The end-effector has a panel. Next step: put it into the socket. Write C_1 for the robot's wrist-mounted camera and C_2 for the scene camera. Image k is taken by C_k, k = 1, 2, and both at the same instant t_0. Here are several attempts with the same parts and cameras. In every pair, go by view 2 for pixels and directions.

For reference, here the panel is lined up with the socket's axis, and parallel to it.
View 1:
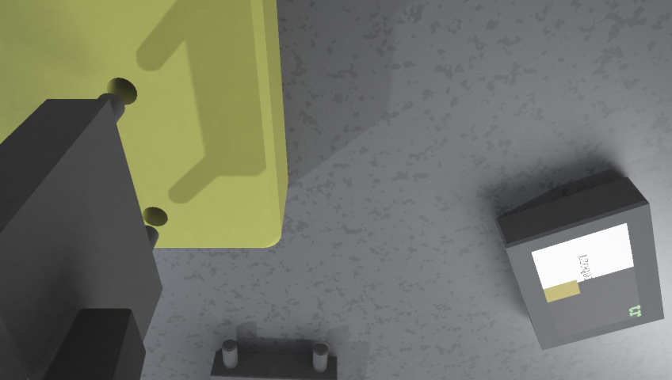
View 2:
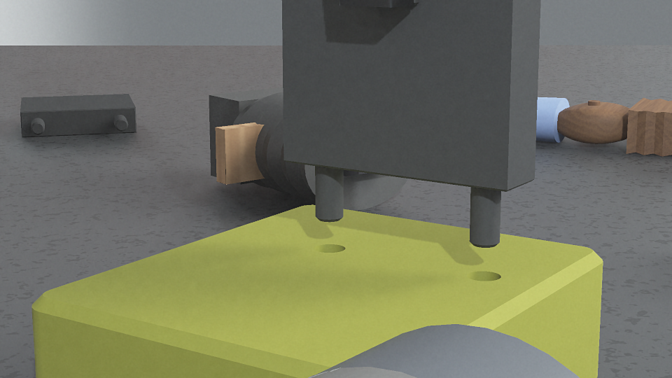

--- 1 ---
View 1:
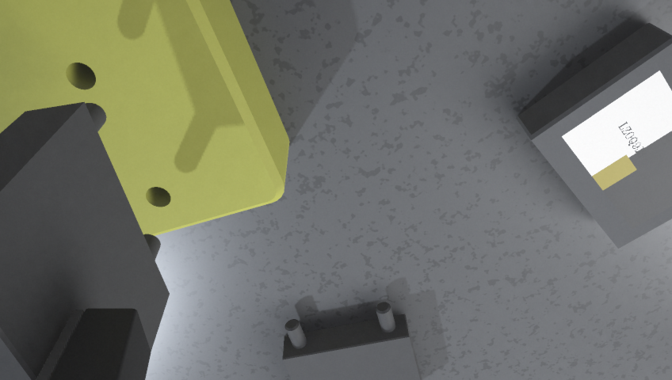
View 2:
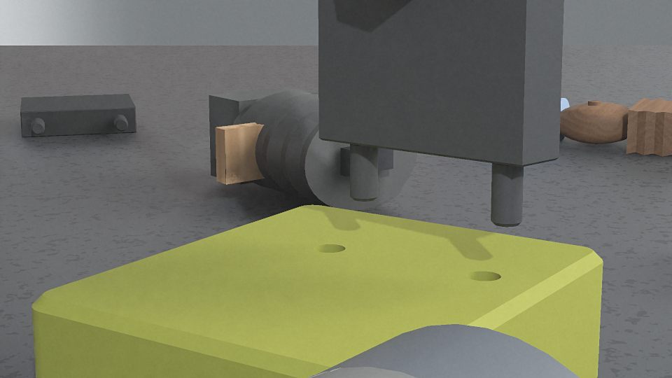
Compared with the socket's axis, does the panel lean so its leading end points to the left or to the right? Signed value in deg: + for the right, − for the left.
+0.1
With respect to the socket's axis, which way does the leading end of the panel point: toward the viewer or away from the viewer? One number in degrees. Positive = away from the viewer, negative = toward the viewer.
-2.2
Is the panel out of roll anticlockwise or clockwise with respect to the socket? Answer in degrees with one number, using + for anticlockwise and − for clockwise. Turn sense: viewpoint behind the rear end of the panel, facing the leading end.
-9.6
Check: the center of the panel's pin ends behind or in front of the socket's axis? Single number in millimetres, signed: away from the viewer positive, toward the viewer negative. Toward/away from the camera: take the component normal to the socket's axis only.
-1.8
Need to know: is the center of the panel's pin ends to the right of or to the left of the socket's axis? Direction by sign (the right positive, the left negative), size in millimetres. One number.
+4.7
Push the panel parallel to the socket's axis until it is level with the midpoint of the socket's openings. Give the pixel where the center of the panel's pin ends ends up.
(430, 265)
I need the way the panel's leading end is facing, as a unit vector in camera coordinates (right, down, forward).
[0.00, 0.98, 0.18]

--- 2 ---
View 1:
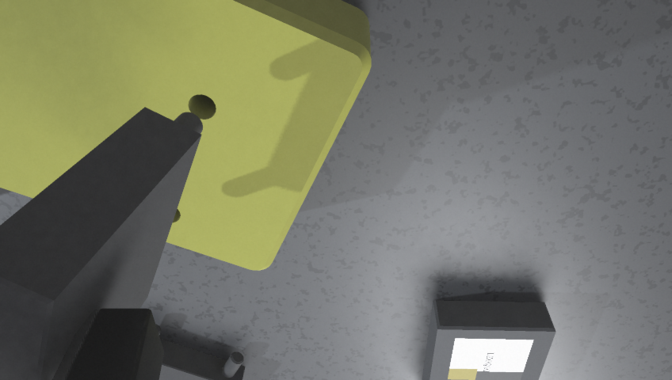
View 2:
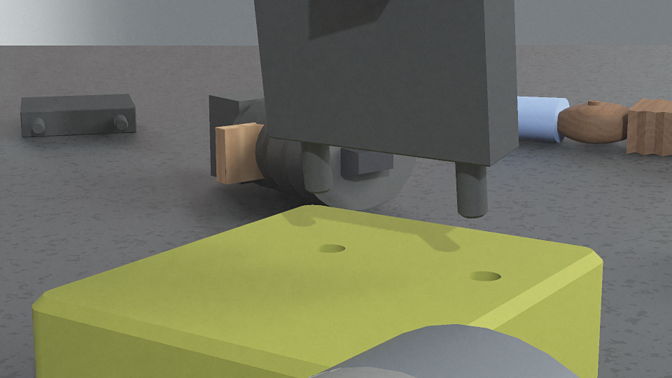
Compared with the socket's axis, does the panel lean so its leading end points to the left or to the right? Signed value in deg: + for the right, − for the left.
+4.2
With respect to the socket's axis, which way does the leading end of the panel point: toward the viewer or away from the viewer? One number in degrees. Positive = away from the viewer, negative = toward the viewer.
+7.6
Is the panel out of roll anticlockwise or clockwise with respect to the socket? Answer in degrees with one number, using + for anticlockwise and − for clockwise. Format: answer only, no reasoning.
-0.3
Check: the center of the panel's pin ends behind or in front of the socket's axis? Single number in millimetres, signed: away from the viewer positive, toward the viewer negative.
+1.1
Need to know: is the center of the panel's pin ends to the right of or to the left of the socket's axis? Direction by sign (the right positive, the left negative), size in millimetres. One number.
-1.9
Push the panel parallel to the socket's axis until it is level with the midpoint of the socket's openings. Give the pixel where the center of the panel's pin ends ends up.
(392, 259)
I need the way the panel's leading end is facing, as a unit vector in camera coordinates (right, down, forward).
[0.08, 0.94, 0.34]
